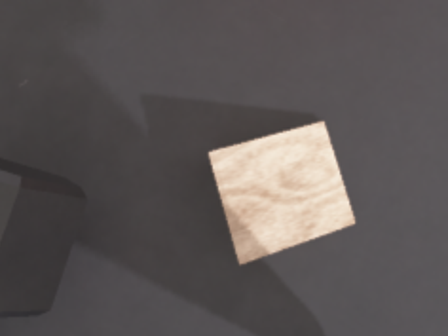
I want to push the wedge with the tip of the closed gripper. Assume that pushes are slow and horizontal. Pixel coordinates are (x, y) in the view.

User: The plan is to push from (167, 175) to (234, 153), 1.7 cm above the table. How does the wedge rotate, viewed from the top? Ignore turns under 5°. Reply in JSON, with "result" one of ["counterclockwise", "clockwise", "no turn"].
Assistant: {"result": "clockwise"}
